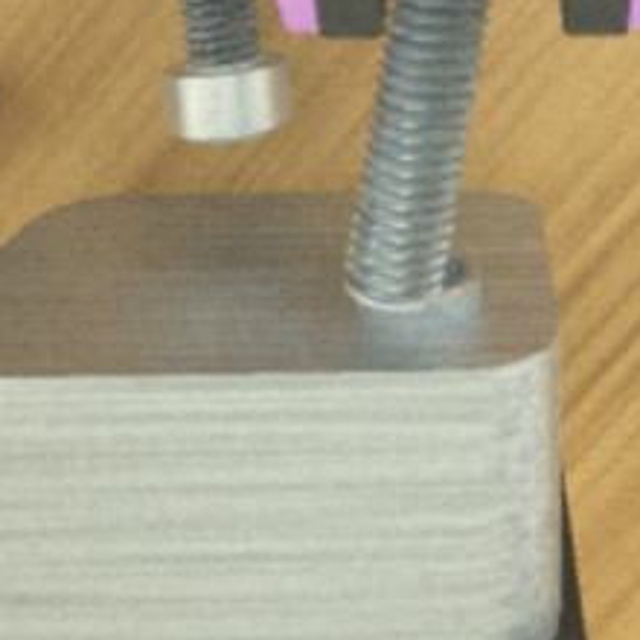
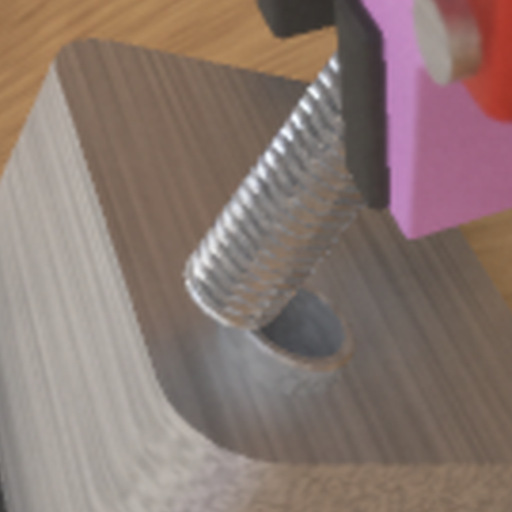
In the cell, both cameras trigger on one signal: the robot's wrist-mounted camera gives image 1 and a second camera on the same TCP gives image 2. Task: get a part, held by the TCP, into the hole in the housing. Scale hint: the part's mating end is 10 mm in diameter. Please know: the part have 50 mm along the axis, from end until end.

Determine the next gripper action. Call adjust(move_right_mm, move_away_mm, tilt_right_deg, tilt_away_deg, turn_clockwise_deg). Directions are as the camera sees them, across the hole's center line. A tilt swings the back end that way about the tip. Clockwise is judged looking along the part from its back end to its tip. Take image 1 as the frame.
adjust(2.8, 6.5, -11, 1, 0)
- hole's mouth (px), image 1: [418, 270]
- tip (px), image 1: [391, 289]
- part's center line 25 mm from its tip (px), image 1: [434, 43]
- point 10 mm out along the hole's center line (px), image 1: [416, 177]
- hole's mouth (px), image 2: [295, 318]
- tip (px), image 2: [231, 288]
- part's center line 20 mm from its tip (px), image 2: [336, 148]
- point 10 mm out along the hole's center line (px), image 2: [342, 239]
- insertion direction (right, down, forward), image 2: [-0.47, 0.79, 0.38]
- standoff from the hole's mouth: 1.0 mm
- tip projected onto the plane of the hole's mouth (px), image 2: [227, 296]
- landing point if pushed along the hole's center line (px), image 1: [391, 298]
